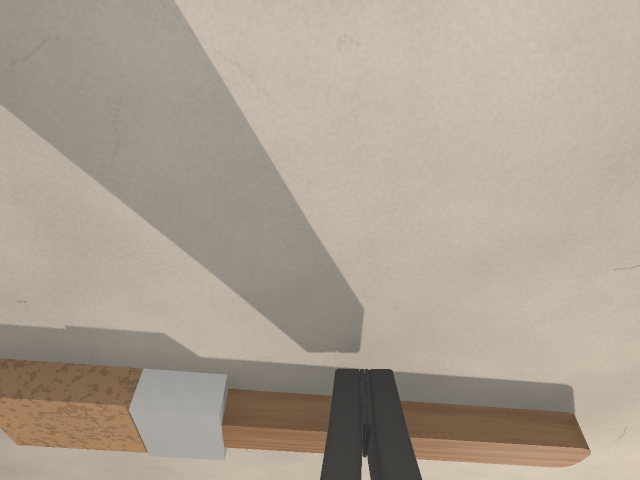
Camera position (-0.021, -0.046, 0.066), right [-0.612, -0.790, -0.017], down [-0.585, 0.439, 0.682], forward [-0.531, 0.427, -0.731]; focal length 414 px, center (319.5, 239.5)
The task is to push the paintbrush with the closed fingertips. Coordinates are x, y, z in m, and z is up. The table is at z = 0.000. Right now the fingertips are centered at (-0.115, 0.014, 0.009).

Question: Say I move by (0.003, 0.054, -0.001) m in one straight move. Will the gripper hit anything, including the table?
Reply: Yes

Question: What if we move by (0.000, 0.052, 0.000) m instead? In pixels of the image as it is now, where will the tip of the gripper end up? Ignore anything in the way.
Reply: (233, 432)

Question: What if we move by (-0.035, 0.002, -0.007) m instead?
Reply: (412, 412)

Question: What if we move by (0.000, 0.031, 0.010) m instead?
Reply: (276, 450)

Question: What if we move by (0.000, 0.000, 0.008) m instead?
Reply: (363, 415)

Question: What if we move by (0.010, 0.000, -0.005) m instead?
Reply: (341, 357)
